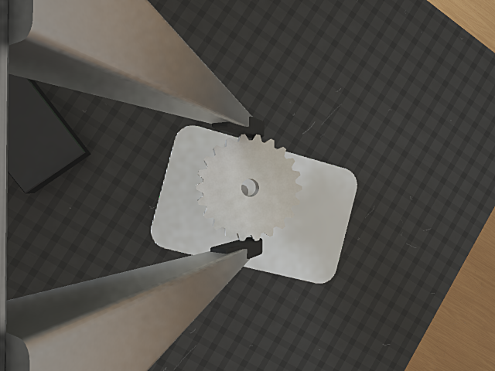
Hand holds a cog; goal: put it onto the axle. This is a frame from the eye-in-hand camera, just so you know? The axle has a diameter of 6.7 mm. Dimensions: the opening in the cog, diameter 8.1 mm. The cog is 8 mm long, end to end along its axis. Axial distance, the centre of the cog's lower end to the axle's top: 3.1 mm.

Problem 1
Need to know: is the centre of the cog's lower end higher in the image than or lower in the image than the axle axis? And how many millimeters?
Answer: 1.9 mm higher
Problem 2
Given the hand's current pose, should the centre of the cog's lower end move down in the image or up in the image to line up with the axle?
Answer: Down
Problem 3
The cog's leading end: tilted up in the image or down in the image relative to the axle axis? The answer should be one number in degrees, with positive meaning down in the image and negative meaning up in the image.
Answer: 0
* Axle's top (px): [241, 191]
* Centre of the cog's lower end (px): [247, 187]
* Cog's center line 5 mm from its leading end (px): [249, 187]
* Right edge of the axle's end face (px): [248, 191]
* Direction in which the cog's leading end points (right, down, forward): [-0.15, -0.01, 0.99]
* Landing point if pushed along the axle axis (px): [246, 187]
